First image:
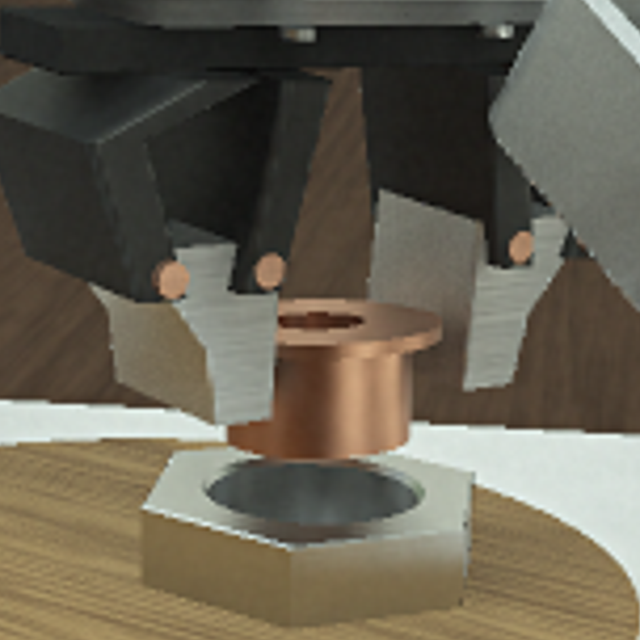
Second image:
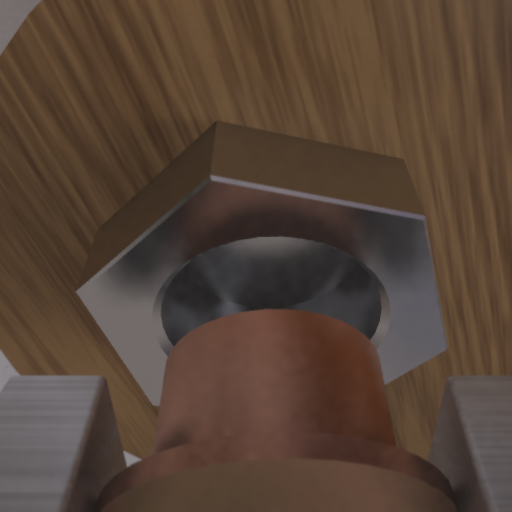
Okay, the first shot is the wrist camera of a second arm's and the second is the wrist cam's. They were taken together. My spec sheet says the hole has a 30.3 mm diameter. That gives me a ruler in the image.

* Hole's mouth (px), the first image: (313, 488)
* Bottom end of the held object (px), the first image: (318, 437)
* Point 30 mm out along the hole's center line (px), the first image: (320, 282)
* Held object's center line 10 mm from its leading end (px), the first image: (317, 368)
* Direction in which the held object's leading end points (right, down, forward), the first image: [-0.01, 0.94, 0.33]
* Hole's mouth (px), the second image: (271, 323)
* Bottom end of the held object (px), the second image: (273, 373)
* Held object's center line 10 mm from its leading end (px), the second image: (275, 463)
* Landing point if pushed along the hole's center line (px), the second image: (271, 320)
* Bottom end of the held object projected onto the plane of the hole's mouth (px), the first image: (316, 489)
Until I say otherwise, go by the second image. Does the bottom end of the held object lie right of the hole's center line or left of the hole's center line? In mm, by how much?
0 mm
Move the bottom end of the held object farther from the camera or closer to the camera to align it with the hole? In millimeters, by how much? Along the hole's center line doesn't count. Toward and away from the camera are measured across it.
1 mm farther
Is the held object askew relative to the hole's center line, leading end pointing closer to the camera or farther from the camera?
Closer
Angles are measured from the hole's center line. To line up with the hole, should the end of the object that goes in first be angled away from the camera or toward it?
away
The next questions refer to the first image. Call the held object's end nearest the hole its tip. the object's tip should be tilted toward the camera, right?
no
